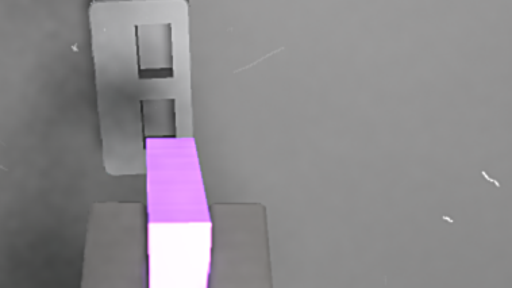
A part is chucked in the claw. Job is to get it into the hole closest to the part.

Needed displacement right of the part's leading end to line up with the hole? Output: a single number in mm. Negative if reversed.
-6

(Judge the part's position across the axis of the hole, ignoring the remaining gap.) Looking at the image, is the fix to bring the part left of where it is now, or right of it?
The fix is to bring it left.

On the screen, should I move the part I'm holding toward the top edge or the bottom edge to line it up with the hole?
top

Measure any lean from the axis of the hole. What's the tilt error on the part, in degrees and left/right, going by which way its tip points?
3° left

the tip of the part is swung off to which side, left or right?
left

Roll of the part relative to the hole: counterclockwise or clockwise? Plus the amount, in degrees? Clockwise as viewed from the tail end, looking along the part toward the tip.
3° clockwise

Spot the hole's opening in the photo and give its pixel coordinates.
[154, 51]

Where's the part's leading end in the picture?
[169, 173]

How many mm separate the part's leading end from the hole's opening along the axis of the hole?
Hard to tell from nearly end-on: probably 71 to 94 mm. A look from the side would settle it.

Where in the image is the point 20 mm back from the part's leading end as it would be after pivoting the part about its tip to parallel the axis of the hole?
[168, 221]

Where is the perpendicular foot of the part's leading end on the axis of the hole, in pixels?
[139, 168]

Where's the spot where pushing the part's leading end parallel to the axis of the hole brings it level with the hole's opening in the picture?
[173, 55]
